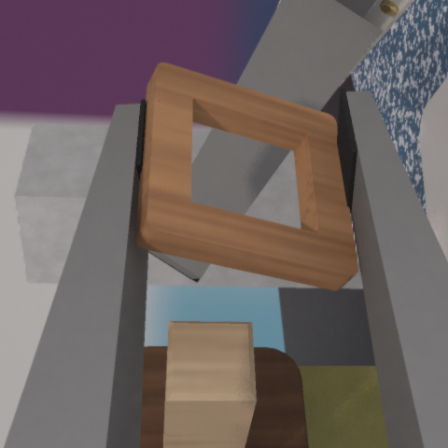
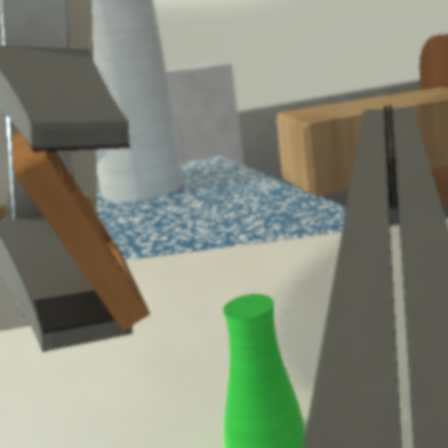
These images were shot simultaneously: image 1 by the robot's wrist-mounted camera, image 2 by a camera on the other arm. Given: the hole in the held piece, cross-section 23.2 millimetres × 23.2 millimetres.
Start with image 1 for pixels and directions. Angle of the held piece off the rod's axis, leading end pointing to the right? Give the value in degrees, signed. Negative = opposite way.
-19

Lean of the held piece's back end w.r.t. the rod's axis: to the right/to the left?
Right

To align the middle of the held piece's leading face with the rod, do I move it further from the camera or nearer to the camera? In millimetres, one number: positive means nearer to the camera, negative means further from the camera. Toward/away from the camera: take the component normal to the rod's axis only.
8.0

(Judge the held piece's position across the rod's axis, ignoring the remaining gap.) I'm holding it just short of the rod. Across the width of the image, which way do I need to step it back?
To the left.

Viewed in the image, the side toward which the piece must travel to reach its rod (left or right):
Left
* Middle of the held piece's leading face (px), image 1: (240, 183)
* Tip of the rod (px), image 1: (211, 356)
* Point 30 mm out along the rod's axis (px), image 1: (222, 281)
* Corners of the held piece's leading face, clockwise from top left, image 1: (146, 81), (321, 133), (342, 293), (134, 248)
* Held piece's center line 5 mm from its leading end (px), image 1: (252, 166)
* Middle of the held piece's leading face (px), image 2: (91, 214)
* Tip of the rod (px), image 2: (292, 154)
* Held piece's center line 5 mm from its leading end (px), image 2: (68, 226)
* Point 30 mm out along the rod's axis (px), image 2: (175, 177)
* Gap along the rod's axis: 49.6 mm
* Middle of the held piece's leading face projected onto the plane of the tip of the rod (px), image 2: (306, 168)
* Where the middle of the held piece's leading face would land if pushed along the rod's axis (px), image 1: (220, 325)
